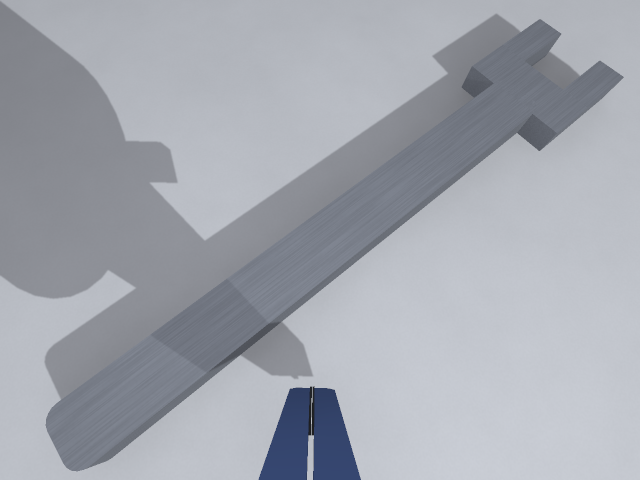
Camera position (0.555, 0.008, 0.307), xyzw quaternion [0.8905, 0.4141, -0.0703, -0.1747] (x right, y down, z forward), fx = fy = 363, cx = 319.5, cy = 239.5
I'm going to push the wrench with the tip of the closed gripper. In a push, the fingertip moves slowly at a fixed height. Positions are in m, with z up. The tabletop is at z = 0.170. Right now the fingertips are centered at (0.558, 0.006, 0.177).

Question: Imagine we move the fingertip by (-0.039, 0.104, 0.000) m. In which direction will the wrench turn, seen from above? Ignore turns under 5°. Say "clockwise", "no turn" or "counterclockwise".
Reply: no turn
